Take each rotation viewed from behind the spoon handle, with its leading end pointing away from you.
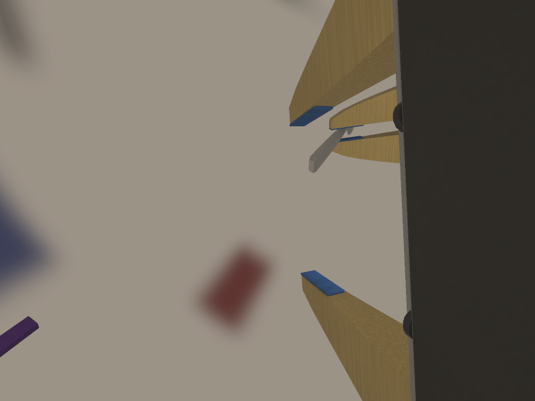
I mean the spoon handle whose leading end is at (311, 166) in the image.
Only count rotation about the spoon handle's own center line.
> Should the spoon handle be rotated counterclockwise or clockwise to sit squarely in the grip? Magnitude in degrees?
8.0 degrees clockwise
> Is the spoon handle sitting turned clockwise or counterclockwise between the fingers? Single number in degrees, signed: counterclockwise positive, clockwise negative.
+8.0
